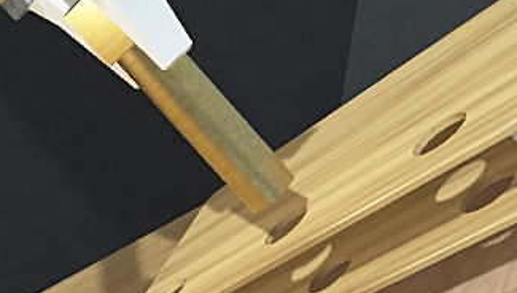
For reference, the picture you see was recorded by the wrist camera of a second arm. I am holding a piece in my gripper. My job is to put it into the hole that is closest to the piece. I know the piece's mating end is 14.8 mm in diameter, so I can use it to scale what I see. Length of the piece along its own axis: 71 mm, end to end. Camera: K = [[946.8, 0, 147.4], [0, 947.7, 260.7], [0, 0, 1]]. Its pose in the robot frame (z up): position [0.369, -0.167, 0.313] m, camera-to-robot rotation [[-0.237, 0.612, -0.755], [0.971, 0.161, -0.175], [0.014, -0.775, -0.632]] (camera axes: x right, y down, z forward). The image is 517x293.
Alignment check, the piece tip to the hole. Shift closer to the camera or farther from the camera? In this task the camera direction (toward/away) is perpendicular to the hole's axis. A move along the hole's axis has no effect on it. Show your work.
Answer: Tip at (272, 193), hole at (285, 225)
Gap along the axis ≈ 10.2 mm
Pushed straight in, it lands at (297, 220)
Its miss has a component of 4.2 px closer to the camera
Scale that way ≈ 0.99 px/mm
Offset = 4.2 / 0.99 = 4.2 mm
Final answer: farther
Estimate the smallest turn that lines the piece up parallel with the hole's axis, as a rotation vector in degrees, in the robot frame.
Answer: [0, 0, 0]
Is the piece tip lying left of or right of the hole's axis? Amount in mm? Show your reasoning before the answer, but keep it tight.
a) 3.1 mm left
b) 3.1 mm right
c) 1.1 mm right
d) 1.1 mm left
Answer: Tip at (272, 193), hole at (285, 225)
Gap along the axis ≈ 10.2 mm
Pushed straight in, it lands at (297, 220)
Its miss has a component of 11.6 px right
Scale that way ≈ 3.7 px/mm
Offset = 11.6 / 3.7 = 3.1 mm
Final answer: b
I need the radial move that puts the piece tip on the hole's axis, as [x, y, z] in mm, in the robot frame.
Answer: [-2.2, -3.0, -3.8]
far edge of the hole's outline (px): (281, 220)
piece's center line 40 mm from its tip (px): (173, 82)
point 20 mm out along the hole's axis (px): (238, 172)
